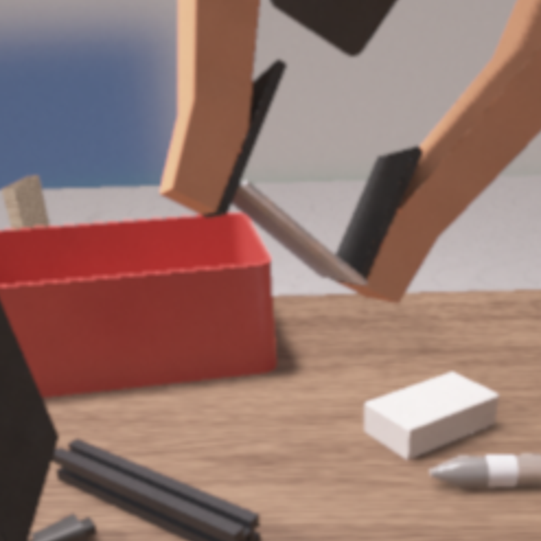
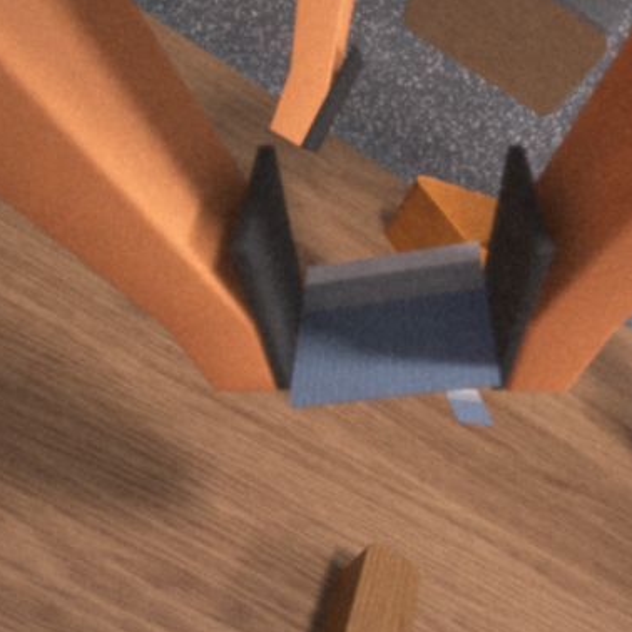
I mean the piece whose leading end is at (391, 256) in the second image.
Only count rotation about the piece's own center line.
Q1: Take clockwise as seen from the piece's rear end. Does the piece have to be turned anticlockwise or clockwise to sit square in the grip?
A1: clockwise
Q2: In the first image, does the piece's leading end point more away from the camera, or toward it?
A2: toward
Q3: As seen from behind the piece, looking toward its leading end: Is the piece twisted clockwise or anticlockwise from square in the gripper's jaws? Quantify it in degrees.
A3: anticlockwise, 12.1°
